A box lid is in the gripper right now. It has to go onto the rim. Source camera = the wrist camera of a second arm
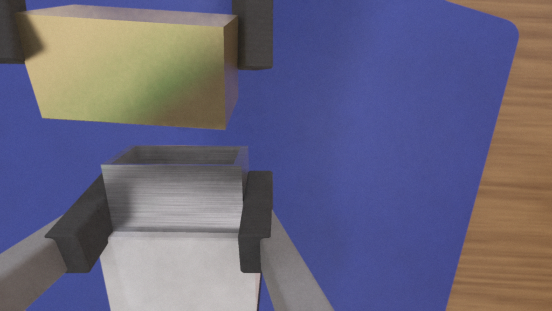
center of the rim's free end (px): (180, 154)
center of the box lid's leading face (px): (151, 107)
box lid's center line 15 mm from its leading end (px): (144, 56)
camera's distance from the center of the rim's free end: 11.1 cm
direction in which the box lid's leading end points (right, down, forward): [-0.06, 0.88, 0.48]
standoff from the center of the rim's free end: 16.8 mm
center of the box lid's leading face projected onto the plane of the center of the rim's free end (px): (158, 160)
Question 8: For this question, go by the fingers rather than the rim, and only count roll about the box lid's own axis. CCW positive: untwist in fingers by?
+23.7°
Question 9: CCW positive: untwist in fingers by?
+23.7°
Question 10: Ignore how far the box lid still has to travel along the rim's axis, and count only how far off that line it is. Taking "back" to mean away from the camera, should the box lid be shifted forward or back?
back
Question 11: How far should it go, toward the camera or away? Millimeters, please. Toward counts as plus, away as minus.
-3.2 mm
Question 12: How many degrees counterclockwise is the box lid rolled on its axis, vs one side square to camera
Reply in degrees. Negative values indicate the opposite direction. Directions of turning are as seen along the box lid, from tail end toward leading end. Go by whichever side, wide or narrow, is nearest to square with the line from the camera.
-22.9
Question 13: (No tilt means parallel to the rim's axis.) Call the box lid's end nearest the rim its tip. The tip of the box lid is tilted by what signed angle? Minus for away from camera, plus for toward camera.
-10.3°
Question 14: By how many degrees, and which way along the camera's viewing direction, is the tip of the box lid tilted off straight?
10.3° away from the camera
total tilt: 10.3 degrees
